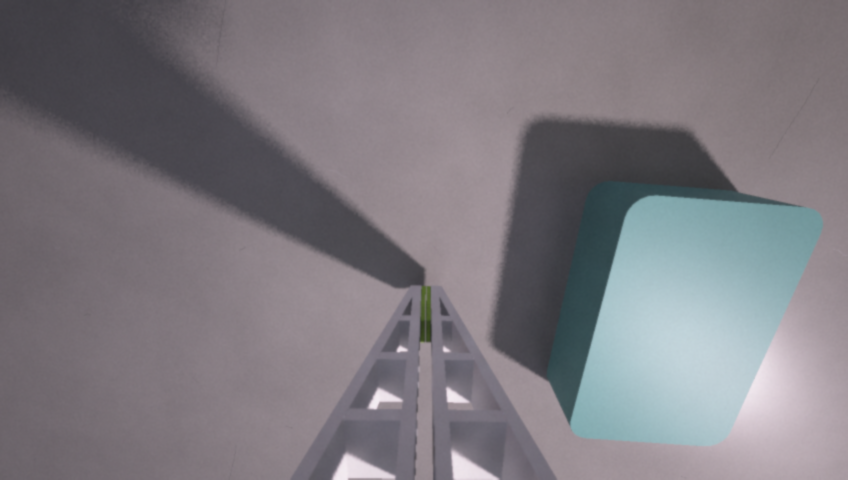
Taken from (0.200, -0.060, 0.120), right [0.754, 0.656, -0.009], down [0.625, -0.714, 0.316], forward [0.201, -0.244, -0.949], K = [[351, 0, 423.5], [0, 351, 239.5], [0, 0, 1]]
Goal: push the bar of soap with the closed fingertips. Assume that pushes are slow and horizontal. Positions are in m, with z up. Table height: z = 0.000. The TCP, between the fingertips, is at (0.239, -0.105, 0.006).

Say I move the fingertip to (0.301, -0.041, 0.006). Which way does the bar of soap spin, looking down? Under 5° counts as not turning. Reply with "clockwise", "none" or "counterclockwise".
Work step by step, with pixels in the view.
The push goes from (426, 295) to (679, 276).
In the view, it goes mostly right.
The center of mass is at (657, 315). Projected to the push's height, it's at (646, 305).
The push's line passes above the center of mass.
Pushing right, above the center of mass, turns it clockwise.
Answer: clockwise
